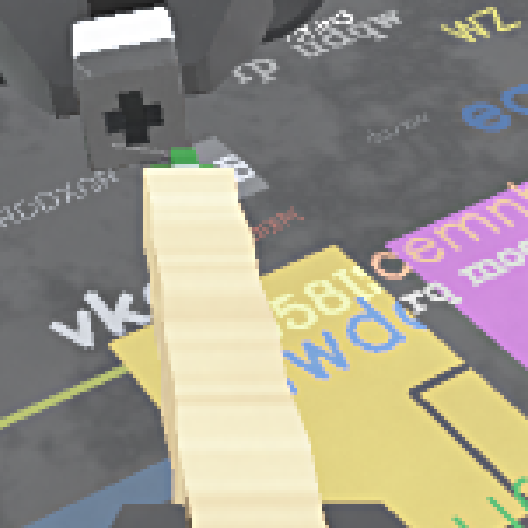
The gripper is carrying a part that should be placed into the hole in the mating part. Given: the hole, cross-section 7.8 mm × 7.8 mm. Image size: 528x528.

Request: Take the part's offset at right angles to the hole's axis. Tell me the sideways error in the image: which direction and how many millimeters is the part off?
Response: Right, 5 mm
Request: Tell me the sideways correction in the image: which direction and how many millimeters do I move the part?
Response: Left, 5 mm
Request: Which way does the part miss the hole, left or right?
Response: right
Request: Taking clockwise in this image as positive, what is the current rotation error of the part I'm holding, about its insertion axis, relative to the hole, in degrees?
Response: +9.6°
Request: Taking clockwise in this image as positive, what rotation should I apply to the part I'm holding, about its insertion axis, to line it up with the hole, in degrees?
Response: -9.6°
